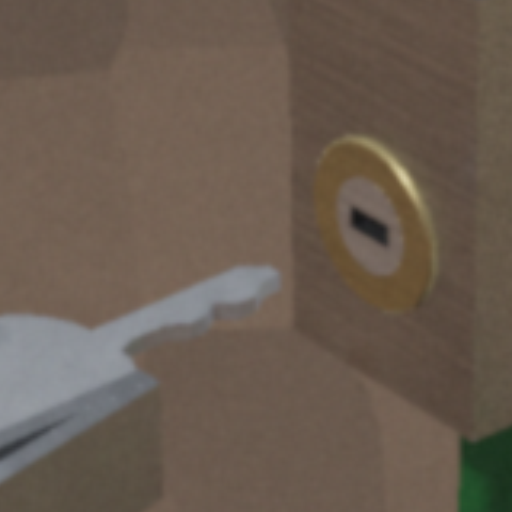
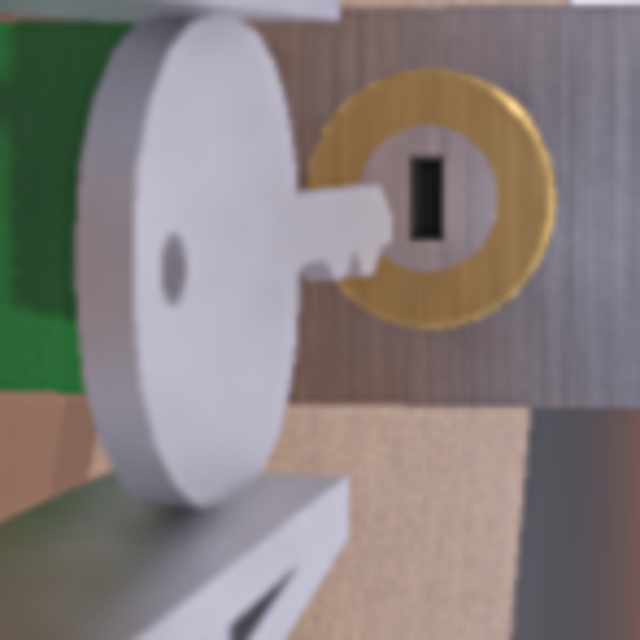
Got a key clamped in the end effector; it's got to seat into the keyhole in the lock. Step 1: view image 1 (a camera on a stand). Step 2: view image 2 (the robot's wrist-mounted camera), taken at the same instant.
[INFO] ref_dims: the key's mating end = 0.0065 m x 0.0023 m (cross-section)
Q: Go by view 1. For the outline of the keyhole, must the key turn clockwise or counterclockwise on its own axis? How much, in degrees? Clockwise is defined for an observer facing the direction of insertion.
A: Counterclockwise, 1 degree
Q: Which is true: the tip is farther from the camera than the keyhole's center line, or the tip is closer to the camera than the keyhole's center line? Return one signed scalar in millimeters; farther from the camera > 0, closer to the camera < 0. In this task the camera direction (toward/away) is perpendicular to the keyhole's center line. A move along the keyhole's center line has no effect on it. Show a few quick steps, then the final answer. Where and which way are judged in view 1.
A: View 1: tip at [274, 277], keyhole at [369, 226]
View 2: tip at [377, 227], keyhole at [427, 198]
Let g be the gap along the axis, d the offset away from view 1's camera, and s the offset downward in view 1
s ≈ 1.4 mm
In view 1 it looks 12.7 mm out along the axis: 0.83 g + 0.56 d = 12.7
In view 2 it looks 2.4 mm across the axis (down is positive): -0.8 d + 0.61 s = 2.4
Solving: g = 16.6 mm, d = -1.9 mm
=> -1.9
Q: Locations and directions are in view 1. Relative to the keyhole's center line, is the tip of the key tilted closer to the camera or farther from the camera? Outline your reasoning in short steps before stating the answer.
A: If it were straight, the key would be seen about 58° from end-on
It's seen about 56° from end-on
Its rear end leans 58 - 56 = 2° closer to the camera, so its tip points farther from the camera
=> Farther
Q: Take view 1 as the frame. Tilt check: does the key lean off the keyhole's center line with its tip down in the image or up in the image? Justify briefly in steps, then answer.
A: Tip at [274, 277]
30 mm back along its center line: [74, 365]
If it were straight, that would be at [68, 360]
The difference has a component of 6.9 px down in the image
At about 8.73 px/mm, that's 6.9 / 8.73 = 0.8 mm
Its rear end leans asin(0.8 / 30) = 2° that way, so its tip points up in the image
=> Up
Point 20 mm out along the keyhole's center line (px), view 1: [238, 279]
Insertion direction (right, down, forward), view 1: [0.81, -0.32, 0.49]
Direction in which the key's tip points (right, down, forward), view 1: [0.79, -0.34, 0.51]
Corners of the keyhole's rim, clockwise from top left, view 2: [409, 156], [444, 155], [444, 240], [410, 240]
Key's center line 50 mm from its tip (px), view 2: [129, 271]
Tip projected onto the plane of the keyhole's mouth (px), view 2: [427, 225]
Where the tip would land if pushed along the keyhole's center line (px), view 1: [382, 234]
